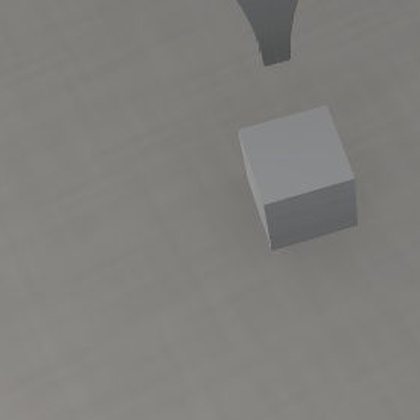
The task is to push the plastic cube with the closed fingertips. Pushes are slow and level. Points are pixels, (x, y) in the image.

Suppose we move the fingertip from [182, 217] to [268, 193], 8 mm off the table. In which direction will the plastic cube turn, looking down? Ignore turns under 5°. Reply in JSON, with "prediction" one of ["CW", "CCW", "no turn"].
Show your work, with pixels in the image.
In the image, it goes mostly right.
The center of mass is at [299, 178]. Projected to the push's height, it's at [299, 184].
The push's line passes through the center of mass.
Pushing right, through the center of mass, slides it with almost no turn.
Answer: {"prediction": "no turn"}
